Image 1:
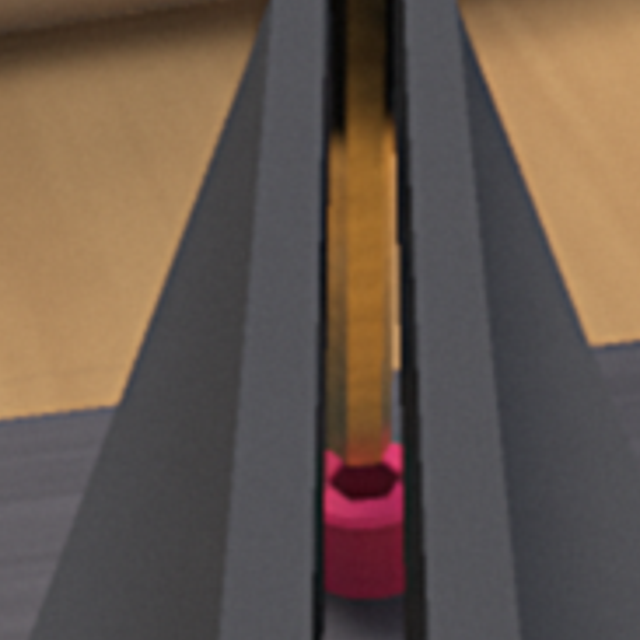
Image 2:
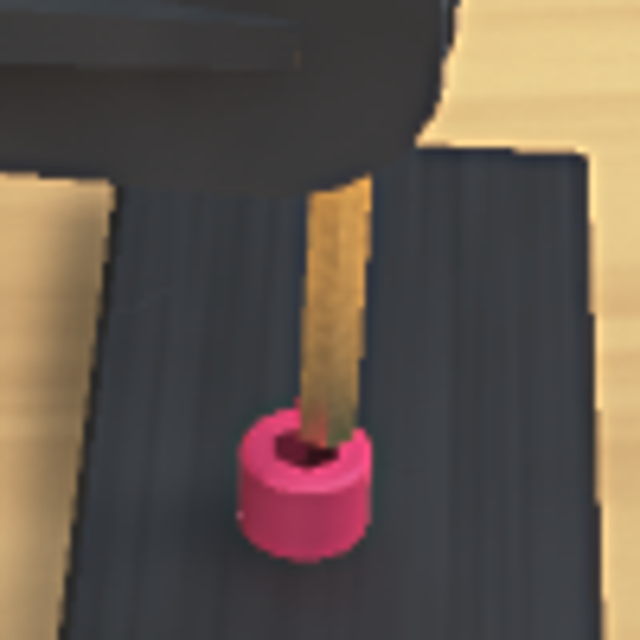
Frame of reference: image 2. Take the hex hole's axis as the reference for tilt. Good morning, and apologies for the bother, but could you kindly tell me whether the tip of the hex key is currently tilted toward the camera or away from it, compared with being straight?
Away
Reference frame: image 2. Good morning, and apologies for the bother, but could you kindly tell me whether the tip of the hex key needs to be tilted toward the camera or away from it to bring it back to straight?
Toward
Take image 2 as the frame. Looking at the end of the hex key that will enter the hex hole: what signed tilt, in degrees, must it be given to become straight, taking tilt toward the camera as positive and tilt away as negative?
3°
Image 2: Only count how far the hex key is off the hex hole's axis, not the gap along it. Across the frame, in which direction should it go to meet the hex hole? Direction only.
left
